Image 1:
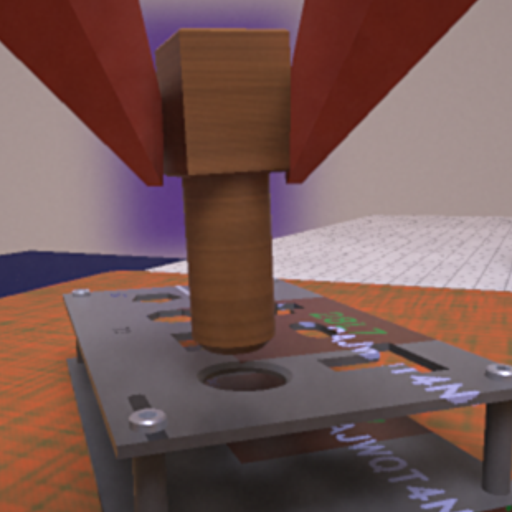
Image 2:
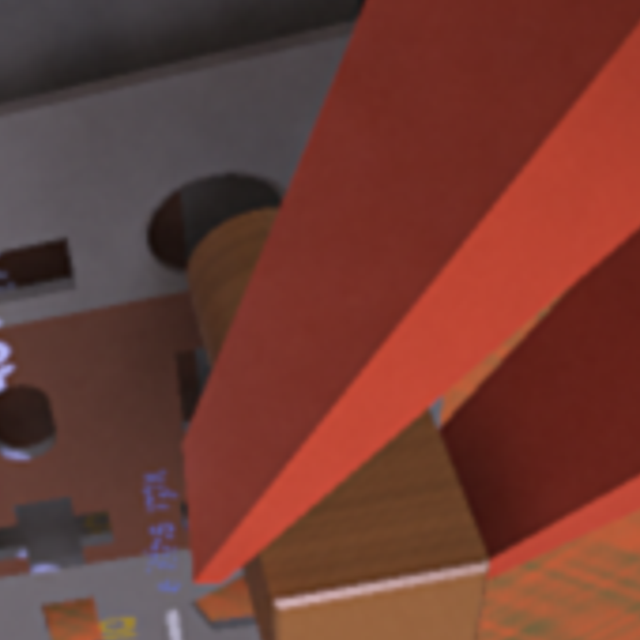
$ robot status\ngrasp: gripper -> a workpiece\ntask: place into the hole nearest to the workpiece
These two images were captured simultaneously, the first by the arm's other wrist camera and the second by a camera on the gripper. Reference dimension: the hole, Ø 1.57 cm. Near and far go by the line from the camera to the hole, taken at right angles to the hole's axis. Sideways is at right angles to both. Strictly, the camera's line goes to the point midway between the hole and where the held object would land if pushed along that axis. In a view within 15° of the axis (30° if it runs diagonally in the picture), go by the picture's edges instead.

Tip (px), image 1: (234, 345)
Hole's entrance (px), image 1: (244, 375)
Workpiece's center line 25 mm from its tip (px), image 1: (227, 205)
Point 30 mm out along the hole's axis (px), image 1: (243, 214)
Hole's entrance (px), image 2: (216, 233)
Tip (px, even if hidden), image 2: (252, 251)
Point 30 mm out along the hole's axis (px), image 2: (260, 432)
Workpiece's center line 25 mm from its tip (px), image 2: (305, 416)
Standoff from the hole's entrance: 6.8 mm
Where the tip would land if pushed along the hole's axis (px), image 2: (242, 209)
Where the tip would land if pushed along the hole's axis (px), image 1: (234, 381)
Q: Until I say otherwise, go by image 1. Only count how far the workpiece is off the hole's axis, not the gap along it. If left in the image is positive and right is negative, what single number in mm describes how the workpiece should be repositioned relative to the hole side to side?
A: -1.9 mm
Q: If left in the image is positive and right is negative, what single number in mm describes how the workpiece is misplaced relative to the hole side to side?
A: +1.9 mm
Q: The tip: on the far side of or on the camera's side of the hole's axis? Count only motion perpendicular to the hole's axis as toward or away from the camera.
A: Camera's side
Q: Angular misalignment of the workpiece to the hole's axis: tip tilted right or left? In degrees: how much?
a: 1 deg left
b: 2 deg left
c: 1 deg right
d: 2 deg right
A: d
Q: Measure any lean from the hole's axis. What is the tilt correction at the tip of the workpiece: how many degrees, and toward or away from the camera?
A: 2° toward the camera
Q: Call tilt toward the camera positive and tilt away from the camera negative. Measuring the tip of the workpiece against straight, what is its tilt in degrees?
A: -2°
